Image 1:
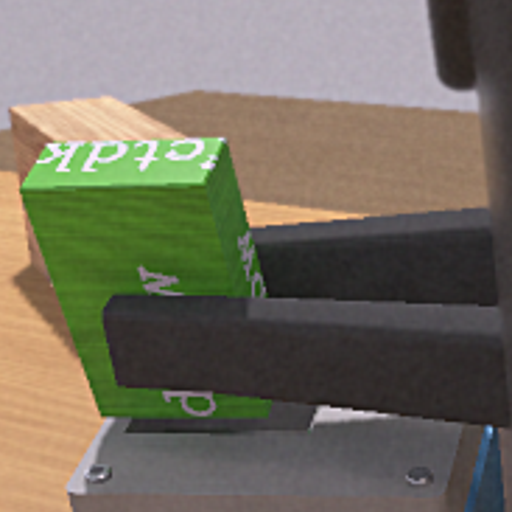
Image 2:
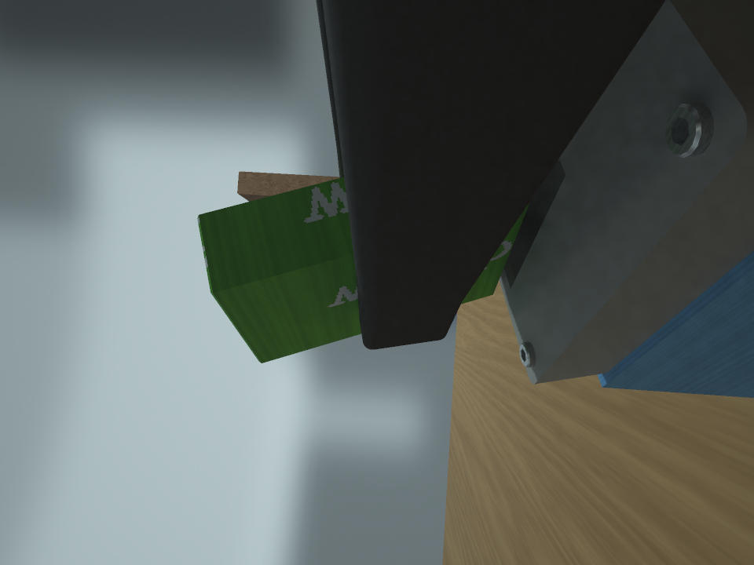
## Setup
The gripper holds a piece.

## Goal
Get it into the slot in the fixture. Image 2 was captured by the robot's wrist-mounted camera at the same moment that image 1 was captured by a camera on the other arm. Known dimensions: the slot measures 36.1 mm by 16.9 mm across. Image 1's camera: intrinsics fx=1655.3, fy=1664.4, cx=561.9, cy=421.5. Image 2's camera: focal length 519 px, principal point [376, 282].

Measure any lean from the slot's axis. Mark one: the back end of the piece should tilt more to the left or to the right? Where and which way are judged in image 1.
right
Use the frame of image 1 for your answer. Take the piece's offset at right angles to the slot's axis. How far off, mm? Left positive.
6.2 mm
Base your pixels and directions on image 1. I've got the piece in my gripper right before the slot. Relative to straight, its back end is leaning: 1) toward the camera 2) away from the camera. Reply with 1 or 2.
1
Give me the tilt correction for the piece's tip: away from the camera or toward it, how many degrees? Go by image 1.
Toward the camera, 7°
